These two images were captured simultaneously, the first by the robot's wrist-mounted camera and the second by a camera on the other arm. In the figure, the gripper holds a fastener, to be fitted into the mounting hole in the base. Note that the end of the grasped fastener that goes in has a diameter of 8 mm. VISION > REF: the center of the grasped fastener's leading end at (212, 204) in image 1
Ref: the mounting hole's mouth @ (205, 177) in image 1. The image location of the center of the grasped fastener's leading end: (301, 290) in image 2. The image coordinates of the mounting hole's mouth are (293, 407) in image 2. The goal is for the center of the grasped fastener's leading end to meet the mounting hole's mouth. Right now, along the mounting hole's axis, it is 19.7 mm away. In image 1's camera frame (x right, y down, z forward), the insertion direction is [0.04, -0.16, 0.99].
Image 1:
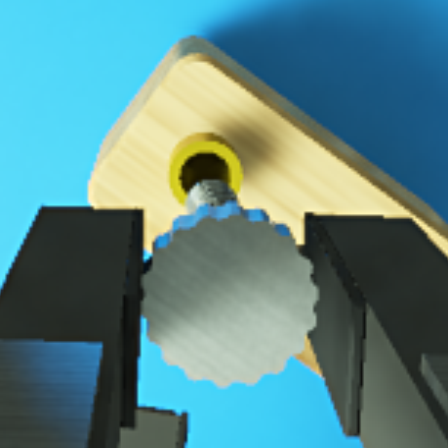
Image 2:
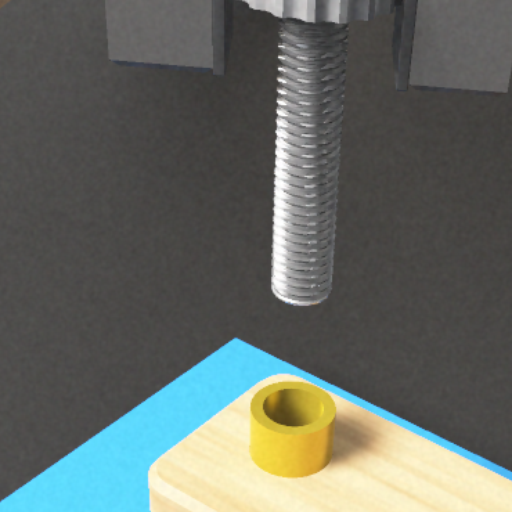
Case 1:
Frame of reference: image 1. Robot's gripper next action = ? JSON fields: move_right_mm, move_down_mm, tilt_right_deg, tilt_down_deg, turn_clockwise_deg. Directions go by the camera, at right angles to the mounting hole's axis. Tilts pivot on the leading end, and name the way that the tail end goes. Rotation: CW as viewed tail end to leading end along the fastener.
{"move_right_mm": -0.3, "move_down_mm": 0.1, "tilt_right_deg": 0, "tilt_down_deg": 0, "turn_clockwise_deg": 0}
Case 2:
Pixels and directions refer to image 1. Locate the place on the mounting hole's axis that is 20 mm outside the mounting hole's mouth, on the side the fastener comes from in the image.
(210, 205)
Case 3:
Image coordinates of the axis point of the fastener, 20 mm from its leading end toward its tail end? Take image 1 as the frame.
(218, 241)
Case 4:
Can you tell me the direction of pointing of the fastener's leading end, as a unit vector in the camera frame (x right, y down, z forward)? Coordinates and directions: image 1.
[0.04, -0.16, 0.99]
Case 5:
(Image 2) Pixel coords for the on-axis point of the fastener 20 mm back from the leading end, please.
(308, 148)
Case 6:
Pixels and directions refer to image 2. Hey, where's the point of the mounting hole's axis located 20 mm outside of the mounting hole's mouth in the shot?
(299, 288)
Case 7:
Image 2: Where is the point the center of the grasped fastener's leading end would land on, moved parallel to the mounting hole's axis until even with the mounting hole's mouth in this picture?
(295, 406)
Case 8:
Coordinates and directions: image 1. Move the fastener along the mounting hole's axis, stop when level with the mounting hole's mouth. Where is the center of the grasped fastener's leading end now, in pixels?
(207, 176)
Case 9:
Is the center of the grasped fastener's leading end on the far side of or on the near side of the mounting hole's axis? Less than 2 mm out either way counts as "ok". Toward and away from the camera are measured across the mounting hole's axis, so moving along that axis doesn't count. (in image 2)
ok
